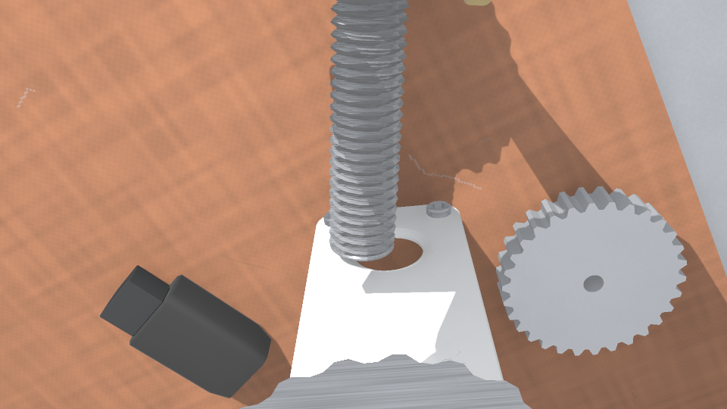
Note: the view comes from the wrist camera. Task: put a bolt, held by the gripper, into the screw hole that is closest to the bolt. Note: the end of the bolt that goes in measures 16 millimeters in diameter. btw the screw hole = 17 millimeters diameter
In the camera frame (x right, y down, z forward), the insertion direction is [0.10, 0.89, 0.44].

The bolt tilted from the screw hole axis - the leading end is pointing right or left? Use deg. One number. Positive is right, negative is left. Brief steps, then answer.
Leading end at (361, 245)
50 mm back along its center line: (369, 34)
If it were straight, that would be at (335, 35)
The difference has a component of 33.0 px right
At about 4.88 px/mm, that's 33.0 / 4.88 = 6.8 mm
Its tail end leans asin(6.8 / 50) = 8° that way, so its leading end points left
Answer: -8

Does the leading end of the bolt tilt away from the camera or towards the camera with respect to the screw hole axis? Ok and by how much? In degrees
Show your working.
If it were straight, the bolt would be seen about 60° from end-on
It's seen about 60° from end-on
Its tail end leans 60 - 60 = 0°
Answer: 0°

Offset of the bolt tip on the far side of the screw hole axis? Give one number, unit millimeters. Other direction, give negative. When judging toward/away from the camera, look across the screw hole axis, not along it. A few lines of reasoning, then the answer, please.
Leading end at (361, 245), screw hole at (388, 248)
Gap along the axis ≈ 3.2 mm
Pushed straight in, it lands at (363, 256)
Its miss has a component of 5.5 px towards the camera
Scale that way ≈ 2.11 px/mm
Offset = 5.5 / 2.11 = 2.6 mm
Answer: -2.6

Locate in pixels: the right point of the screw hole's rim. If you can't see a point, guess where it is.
(422, 244)

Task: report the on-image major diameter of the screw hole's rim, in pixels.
69 px

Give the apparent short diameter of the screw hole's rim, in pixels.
35 px

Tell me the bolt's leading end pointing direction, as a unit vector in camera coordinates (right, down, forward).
[-0.04, 0.90, 0.44]

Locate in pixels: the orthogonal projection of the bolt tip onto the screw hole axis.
(387, 237)
